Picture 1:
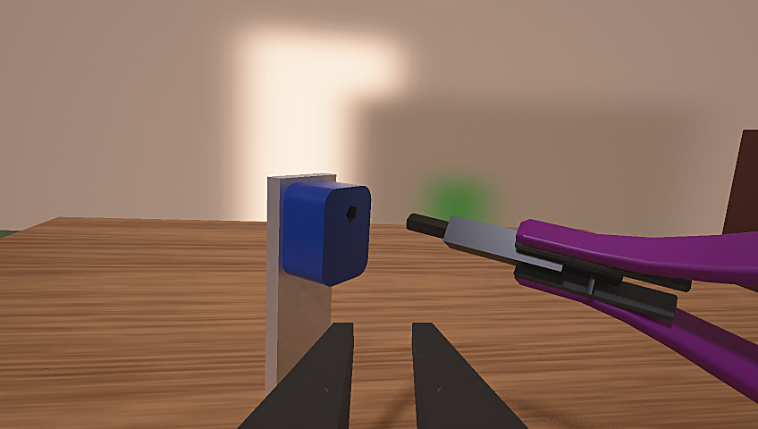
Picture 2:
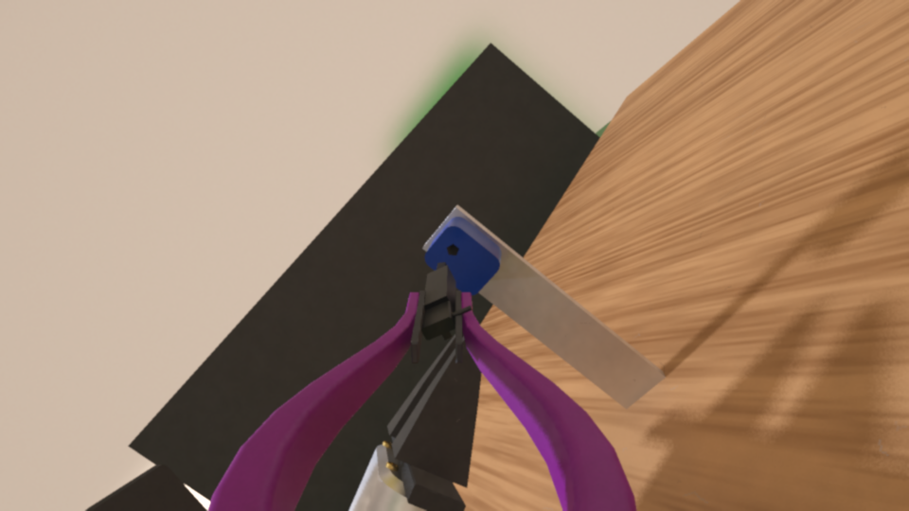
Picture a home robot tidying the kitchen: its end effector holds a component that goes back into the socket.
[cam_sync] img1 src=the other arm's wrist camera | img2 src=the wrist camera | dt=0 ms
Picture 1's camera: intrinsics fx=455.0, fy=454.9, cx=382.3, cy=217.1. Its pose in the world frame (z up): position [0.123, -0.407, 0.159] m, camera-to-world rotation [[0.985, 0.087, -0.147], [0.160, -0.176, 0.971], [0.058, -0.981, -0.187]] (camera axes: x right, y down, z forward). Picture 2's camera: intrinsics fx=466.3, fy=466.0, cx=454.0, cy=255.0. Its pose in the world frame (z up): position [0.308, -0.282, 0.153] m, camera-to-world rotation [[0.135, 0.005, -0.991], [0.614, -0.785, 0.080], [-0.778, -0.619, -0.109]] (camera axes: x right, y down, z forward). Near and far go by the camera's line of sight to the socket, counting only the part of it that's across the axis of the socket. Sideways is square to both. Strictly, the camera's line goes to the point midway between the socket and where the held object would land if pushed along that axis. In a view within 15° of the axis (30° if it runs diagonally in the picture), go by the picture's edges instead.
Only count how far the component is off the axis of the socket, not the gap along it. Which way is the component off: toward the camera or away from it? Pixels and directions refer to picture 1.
Toward the camera, 1.2 mm.
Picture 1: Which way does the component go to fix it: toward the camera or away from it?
Away from the camera, 1.2 mm.
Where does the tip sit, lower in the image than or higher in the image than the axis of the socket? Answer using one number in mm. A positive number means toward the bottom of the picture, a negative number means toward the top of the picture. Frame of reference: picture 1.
-0.9
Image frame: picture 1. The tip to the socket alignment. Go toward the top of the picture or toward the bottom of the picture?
Down
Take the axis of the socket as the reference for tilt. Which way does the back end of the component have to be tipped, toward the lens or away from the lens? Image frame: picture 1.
Toward the lens
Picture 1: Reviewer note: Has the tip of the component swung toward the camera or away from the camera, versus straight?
The tip has swung 7° toward the camera.
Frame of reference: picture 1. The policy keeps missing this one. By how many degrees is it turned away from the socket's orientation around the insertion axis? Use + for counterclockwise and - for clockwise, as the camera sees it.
-26°
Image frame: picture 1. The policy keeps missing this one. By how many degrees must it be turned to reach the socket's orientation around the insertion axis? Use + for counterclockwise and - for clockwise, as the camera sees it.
26°
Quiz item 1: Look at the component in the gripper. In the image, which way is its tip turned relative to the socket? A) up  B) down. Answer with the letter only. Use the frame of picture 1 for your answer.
A
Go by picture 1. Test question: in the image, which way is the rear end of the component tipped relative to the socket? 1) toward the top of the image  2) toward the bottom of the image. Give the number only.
2
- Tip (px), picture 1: (409, 221)
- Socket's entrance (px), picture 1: (351, 213)
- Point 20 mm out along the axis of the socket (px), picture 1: (403, 223)
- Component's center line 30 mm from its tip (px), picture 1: (508, 246)
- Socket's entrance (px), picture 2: (452, 250)
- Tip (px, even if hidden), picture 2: (442, 266)
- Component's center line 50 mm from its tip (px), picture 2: (439, 317)
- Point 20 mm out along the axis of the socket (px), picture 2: (446, 264)
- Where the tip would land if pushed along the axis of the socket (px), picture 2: (449, 250)
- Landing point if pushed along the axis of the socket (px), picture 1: (350, 210)
